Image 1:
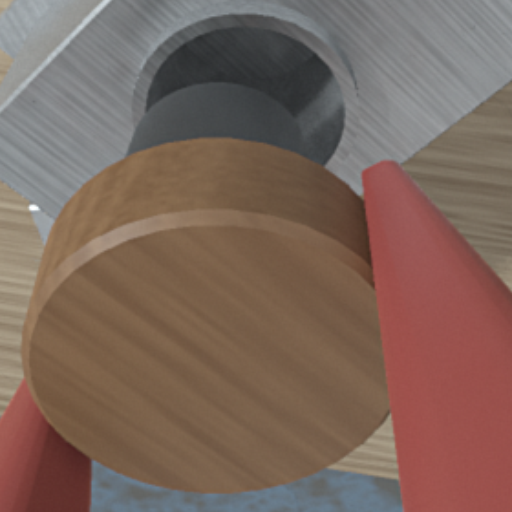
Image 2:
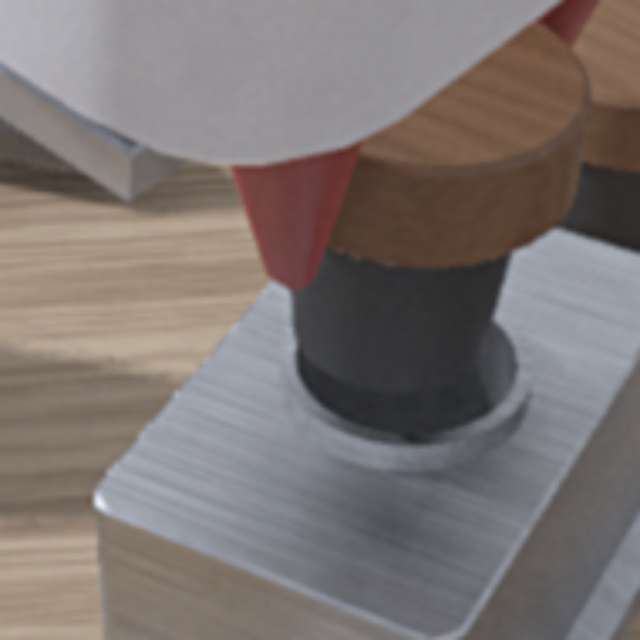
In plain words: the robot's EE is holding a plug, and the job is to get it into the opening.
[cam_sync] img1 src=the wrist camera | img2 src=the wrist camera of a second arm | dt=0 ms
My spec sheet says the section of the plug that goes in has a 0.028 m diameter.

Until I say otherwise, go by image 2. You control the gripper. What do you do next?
Tilt the plug's rear end 3° left, pivoting on its leading end. Move the plug 2.3 mm right and 3.3 mm away from the camera. Then push it straight in.
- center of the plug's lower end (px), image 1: (218, 160)
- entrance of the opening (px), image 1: (244, 116)
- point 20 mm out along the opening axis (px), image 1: (238, 201)
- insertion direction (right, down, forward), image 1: [0.06, -0.50, 0.87]
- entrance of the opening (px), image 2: (406, 359)
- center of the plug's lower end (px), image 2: (389, 328)
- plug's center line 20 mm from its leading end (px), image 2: (405, 198)
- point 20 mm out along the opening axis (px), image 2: (413, 235)
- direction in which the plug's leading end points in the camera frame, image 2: [-0.05, 0.78, 0.63]
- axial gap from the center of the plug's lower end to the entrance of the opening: 7.8 mm
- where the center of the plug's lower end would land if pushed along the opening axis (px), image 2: (386, 375)
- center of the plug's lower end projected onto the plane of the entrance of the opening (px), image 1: (221, 129)
